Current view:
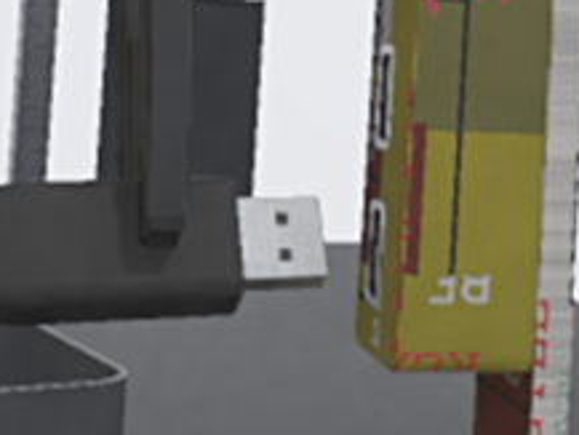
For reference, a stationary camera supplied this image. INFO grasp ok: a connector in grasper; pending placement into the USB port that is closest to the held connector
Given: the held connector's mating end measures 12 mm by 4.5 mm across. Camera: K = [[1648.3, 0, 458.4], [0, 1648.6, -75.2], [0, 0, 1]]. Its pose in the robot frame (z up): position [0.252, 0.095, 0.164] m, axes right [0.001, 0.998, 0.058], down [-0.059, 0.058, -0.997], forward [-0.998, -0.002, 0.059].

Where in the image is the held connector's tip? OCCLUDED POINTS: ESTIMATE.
(320, 241)
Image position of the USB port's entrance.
(375, 252)
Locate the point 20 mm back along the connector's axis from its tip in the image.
(176, 247)
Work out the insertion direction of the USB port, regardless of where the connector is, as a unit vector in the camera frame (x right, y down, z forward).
[0.95, 0.07, 0.31]
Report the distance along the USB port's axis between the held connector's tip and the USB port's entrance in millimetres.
8.2 mm
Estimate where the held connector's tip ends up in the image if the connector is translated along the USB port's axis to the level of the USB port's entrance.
(377, 242)
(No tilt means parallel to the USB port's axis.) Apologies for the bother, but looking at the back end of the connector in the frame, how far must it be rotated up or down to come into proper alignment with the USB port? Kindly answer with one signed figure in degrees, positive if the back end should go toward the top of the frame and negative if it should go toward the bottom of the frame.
+3°
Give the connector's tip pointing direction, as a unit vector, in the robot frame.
[-0.31, 0.95, 0.05]
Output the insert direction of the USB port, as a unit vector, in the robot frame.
[-0.31, 0.95, 0.00]
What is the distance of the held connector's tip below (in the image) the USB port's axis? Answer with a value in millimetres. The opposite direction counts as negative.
-1.5
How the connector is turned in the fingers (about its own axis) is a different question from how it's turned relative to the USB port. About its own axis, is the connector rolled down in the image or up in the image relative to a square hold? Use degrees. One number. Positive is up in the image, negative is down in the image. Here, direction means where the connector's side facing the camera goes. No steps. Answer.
1
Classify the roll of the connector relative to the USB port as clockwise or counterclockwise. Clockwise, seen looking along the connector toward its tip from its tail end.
Counterclockwise
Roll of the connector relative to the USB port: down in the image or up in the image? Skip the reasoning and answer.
Up
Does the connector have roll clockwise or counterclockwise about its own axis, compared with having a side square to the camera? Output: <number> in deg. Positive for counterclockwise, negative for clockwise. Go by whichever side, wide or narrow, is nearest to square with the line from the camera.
23
